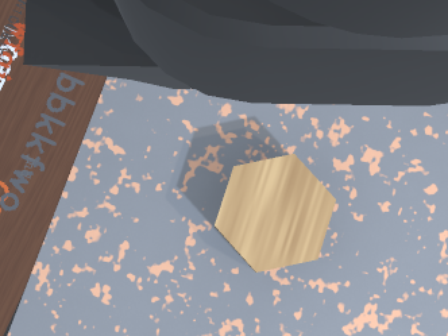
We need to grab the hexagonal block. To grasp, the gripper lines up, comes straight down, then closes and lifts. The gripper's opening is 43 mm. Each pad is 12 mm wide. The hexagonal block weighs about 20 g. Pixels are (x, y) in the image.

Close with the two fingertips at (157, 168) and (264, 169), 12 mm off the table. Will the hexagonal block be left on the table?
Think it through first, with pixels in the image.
Way in: a finger hits the hexagonal block at (266, 182).
Answer: Yes.
